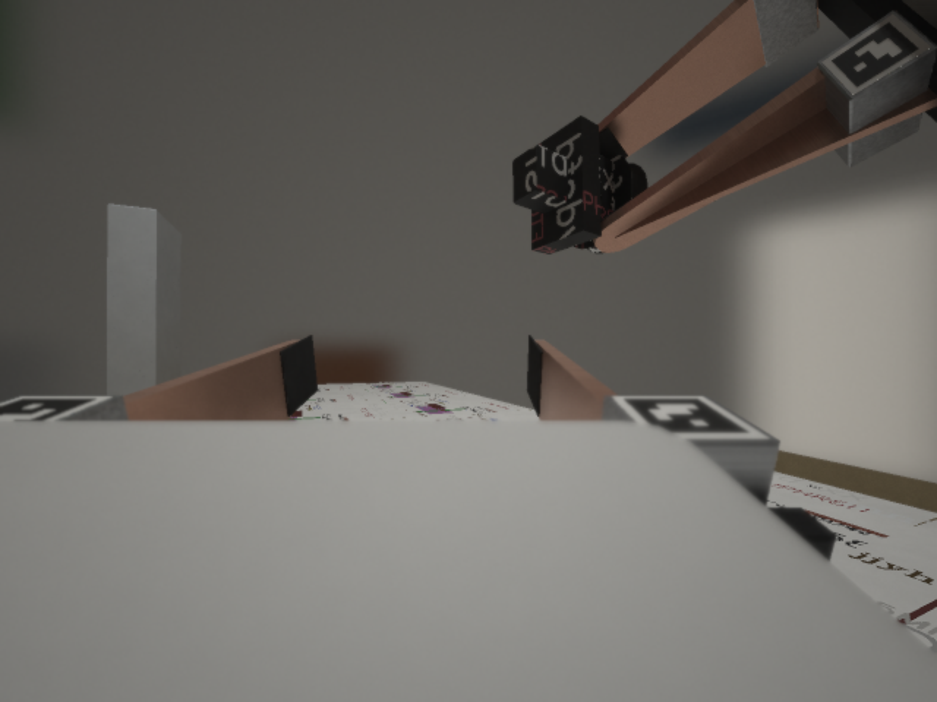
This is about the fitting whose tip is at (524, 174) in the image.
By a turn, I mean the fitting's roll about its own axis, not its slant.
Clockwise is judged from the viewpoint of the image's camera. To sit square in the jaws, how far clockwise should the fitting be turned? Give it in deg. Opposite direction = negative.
-23
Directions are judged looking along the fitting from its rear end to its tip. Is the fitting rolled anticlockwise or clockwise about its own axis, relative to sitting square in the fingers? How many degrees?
anticlockwise, 23°
